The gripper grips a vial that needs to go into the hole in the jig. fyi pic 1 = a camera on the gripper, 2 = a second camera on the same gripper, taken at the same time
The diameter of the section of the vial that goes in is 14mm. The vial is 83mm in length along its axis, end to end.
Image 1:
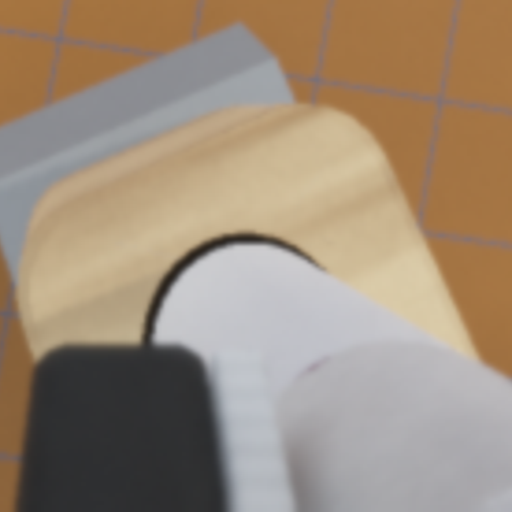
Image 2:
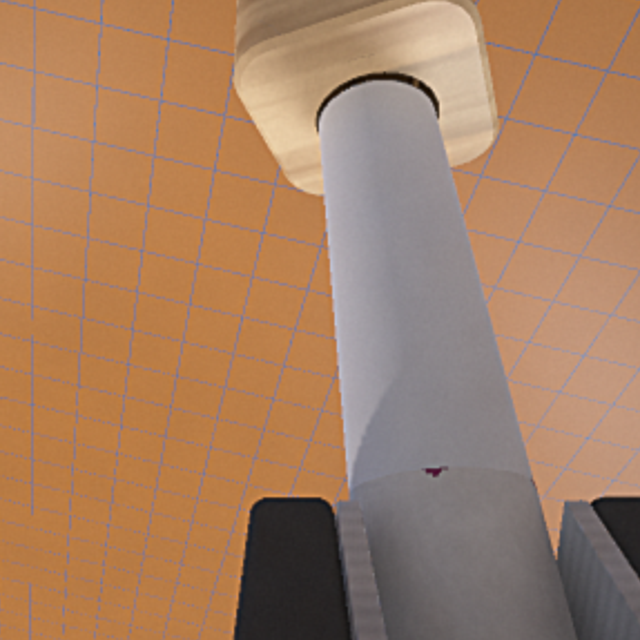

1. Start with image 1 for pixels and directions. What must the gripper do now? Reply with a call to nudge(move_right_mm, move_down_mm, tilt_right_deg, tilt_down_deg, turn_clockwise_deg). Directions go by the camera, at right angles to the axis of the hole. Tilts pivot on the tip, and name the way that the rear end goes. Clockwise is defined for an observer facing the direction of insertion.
nudge(-0.2, -0.2, 0, 0, 0)
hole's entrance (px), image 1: (250, 352)
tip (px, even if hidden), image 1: (254, 355)
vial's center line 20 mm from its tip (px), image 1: (309, 421)
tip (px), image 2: (375, 119)
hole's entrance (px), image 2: (377, 119)
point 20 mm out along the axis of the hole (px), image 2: (401, 259)
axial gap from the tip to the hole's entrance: 0 mm
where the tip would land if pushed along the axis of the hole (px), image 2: (375, 118)
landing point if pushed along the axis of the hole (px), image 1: (253, 355)
